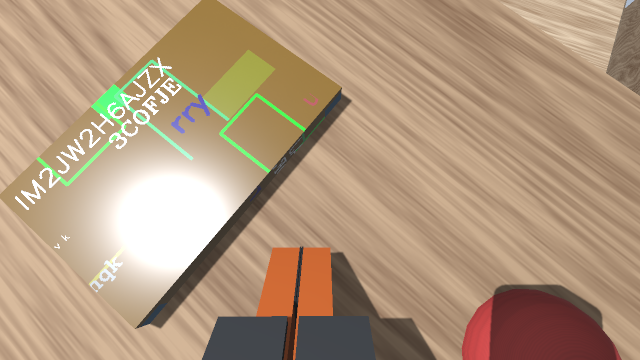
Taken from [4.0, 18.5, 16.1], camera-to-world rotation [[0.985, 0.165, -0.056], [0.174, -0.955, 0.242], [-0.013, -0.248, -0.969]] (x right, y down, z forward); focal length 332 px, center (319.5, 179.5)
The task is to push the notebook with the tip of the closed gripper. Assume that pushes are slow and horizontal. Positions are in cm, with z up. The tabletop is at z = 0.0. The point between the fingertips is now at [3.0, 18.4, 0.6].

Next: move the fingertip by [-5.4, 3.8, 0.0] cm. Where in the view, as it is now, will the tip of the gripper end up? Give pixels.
[207, 164]

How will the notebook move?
It slides along with almost no turn.

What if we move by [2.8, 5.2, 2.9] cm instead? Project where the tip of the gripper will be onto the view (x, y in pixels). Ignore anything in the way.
[391, 142]

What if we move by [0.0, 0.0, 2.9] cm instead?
[297, 262]
